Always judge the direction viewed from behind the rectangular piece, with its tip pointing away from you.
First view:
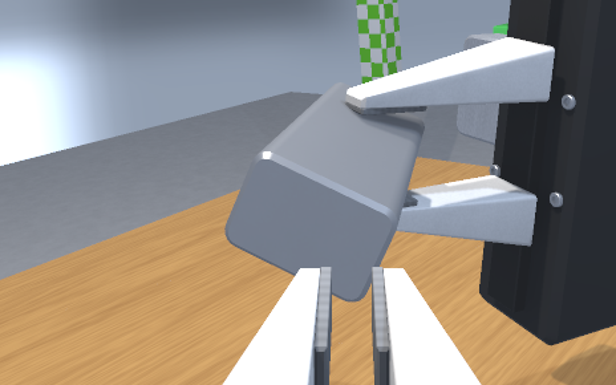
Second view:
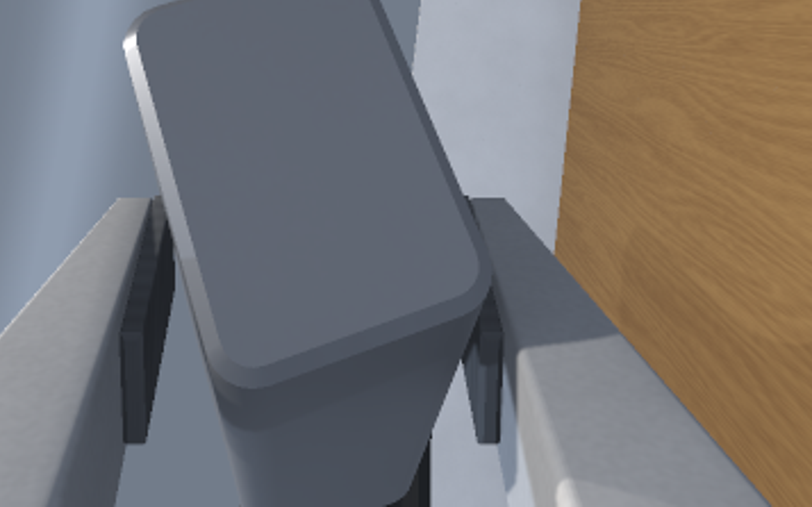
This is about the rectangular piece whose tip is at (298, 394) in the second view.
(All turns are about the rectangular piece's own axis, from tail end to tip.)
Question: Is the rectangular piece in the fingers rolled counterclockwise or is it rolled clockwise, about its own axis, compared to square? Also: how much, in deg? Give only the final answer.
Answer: counterclockwise, 19°

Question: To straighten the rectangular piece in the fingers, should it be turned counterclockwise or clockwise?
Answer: clockwise
